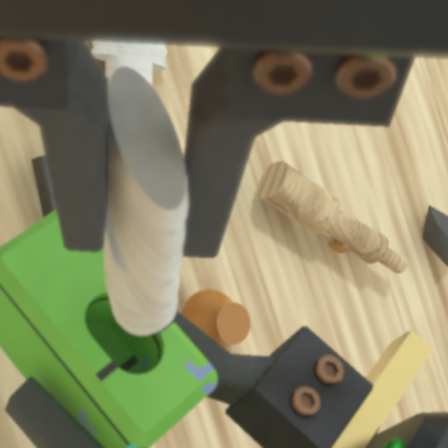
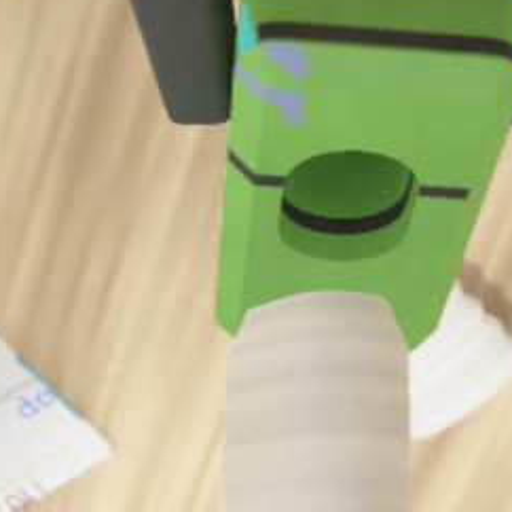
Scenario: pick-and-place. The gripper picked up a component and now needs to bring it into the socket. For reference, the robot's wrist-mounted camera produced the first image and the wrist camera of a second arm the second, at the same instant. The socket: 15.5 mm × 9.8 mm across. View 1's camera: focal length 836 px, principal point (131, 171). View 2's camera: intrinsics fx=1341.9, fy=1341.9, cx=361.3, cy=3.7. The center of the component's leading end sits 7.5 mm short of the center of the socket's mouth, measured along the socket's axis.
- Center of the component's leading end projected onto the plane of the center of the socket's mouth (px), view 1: (128, 318)

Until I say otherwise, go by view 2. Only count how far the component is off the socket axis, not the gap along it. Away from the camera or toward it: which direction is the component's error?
Away from the camera.

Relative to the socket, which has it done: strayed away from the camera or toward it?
away

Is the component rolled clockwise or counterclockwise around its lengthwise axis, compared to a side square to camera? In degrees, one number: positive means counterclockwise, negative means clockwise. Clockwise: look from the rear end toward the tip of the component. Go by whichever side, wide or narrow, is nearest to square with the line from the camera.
-34
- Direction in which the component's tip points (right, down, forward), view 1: [-0.02, 0.65, 0.76]

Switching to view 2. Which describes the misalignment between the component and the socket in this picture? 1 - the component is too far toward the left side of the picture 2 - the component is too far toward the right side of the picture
1

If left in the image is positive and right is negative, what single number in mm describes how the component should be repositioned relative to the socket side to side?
-2.1 mm
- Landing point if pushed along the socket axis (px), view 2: (317, 216)

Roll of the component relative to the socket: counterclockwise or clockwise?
Clockwise
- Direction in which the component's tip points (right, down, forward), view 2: [-0.01, -0.91, 0.42]
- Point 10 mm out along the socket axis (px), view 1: (138, 310)
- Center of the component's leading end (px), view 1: (138, 302)

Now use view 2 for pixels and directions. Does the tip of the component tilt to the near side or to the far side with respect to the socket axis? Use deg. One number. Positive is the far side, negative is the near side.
-15

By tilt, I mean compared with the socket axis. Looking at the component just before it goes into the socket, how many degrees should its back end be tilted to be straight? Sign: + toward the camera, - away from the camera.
+15°
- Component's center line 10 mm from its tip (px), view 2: (314, 457)
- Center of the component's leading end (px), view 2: (315, 308)
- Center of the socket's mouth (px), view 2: (346, 209)
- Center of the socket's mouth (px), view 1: (124, 332)

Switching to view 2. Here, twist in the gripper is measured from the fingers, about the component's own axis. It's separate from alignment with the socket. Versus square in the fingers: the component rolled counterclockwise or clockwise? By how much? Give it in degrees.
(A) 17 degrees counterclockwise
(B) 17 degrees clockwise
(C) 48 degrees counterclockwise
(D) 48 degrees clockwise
A
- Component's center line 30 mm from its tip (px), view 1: (143, 184)
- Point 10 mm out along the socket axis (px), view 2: (346, 333)

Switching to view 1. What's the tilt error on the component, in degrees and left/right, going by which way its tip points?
12° right
